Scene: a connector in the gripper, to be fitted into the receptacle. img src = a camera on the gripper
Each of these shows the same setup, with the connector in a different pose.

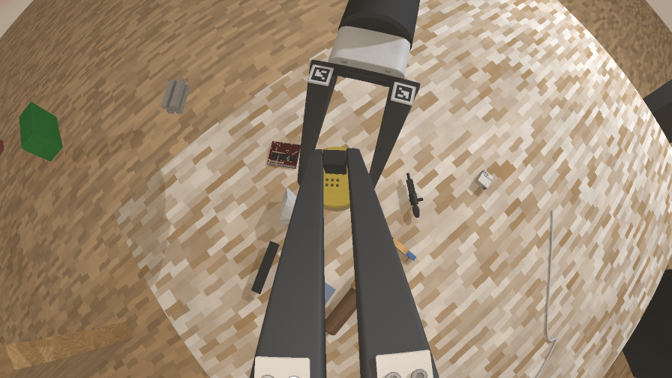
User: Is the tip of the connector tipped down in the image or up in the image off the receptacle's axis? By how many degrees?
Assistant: 2° up

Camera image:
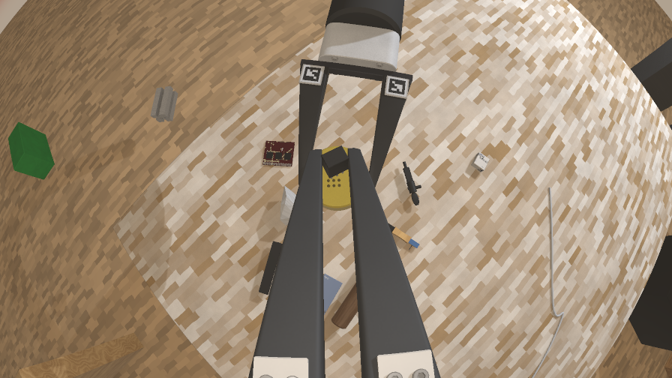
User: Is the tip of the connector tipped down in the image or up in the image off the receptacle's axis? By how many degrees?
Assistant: 4° down

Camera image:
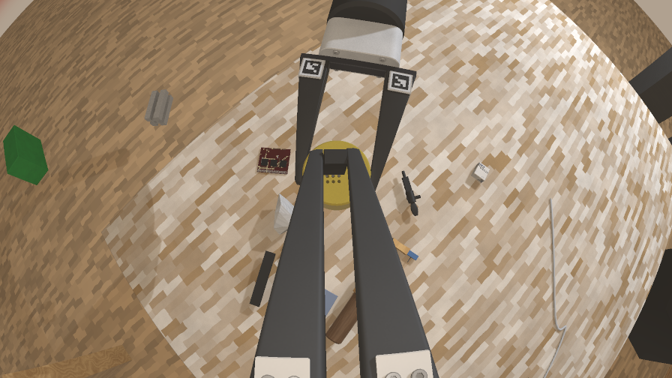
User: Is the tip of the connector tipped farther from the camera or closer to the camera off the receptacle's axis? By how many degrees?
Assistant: 0°

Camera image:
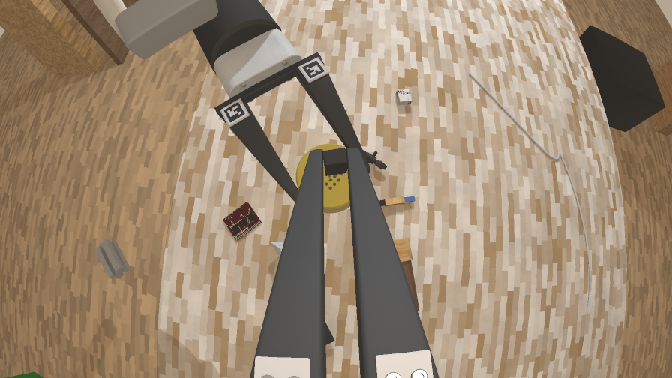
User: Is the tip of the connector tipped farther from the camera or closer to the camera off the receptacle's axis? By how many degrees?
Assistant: 0°

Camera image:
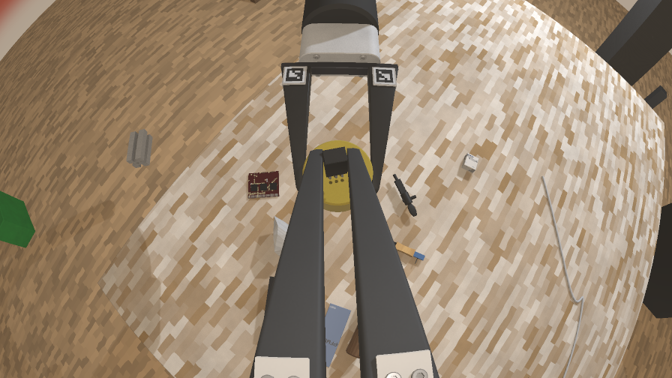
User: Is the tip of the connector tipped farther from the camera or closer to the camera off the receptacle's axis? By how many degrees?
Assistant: 0°
